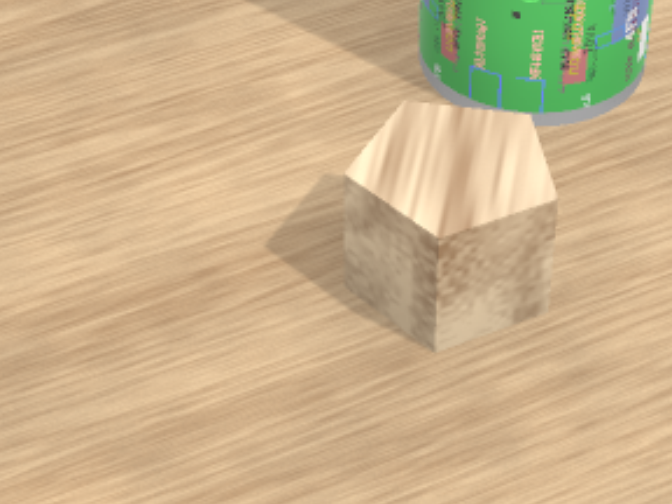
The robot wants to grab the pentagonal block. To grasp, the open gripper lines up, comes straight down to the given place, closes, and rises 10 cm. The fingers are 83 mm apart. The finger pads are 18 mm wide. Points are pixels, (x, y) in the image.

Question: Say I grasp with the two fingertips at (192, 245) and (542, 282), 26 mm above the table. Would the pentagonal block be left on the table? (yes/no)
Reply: yes
